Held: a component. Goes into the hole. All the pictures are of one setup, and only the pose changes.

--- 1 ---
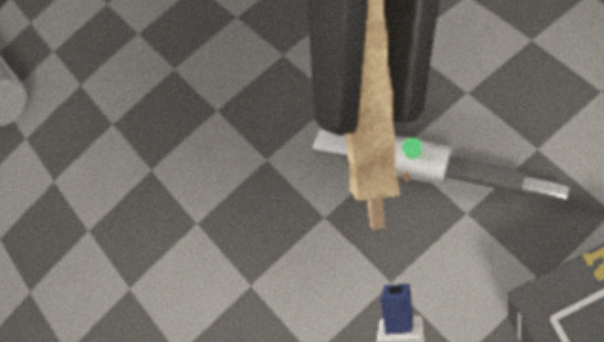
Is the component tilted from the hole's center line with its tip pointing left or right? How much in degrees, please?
1.1° left
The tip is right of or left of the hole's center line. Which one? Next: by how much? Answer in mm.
2.2 mm left
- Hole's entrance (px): (395, 289)

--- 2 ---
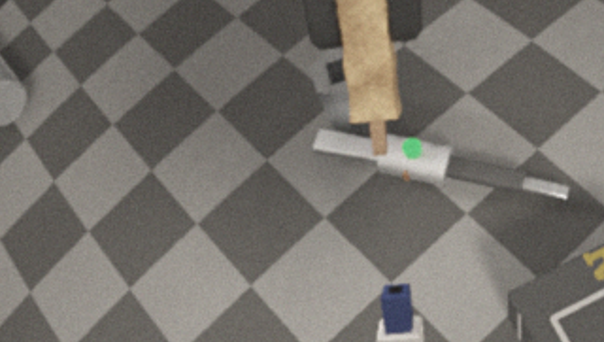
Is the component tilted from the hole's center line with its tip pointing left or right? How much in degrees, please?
0.0°
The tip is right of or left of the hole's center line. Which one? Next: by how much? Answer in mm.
0.0 mm
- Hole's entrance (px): (395, 289)

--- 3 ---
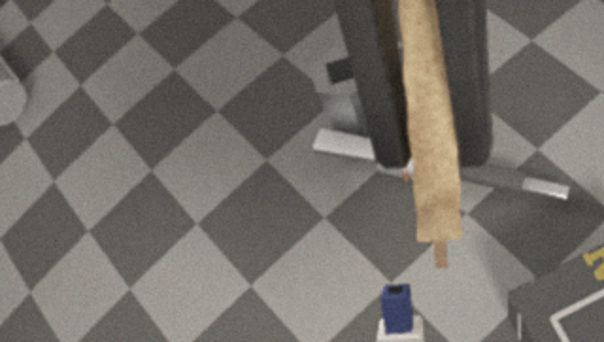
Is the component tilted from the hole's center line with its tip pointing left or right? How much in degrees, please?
0.7° left
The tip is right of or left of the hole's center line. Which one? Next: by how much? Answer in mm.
9.4 mm right
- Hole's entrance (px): (395, 289)

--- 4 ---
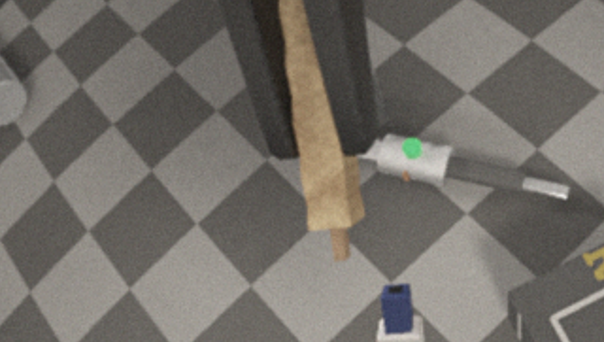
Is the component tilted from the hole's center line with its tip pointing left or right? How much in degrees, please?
0.5° right
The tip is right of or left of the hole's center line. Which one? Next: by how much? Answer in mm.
9.5 mm left
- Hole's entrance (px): (395, 289)

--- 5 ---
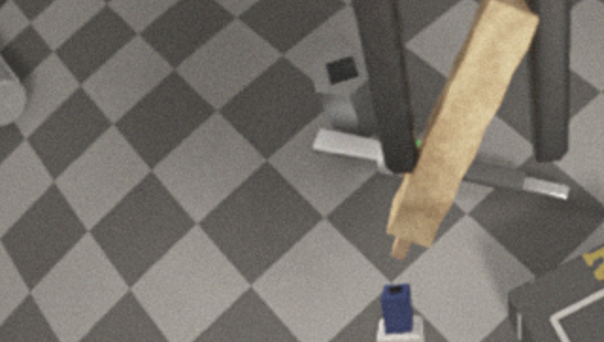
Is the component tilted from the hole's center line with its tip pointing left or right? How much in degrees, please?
24.4° left
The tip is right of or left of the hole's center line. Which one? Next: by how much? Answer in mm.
1.3 mm right
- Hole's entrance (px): (395, 289)
